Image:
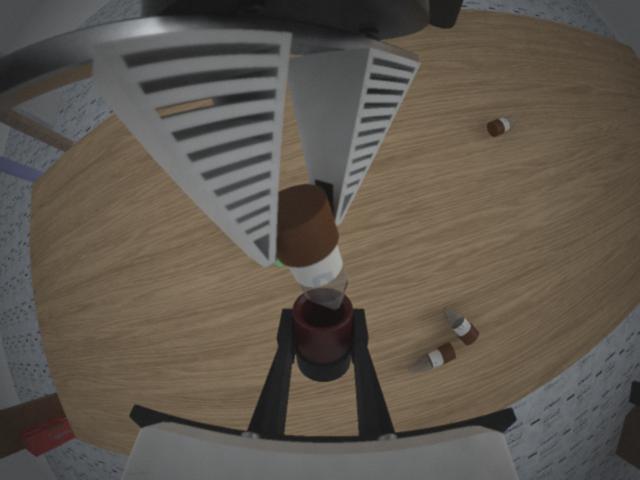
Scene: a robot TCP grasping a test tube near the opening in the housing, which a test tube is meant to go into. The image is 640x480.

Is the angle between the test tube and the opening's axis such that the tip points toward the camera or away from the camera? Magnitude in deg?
Away, 11°
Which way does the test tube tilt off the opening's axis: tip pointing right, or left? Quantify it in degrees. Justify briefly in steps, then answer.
Tip at (335,304)
50 mm back along its center line: (290,206)
If it were straight, that would be at (336,184)
The difference has a component of 45.3 px left
At about 3.57 px/mm, that's 45.3 / 3.57 = 12.7 mm
Its back end leans asin(12.7 / 50) = 15° that way, so its tip points right
=> Right, 15°
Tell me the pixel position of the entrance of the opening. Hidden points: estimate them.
(322,307)
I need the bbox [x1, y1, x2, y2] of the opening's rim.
[299, 292, 345, 324]
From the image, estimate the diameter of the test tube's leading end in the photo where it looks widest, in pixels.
10 px
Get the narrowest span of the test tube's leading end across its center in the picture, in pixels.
8 px
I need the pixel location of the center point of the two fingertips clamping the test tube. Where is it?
(298,238)
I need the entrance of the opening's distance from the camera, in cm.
10.9 cm
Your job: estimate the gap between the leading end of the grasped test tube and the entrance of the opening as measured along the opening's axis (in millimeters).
2.0 mm
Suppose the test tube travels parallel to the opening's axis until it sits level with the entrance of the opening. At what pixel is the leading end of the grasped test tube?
(335,308)
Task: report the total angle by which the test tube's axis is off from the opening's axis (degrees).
18°
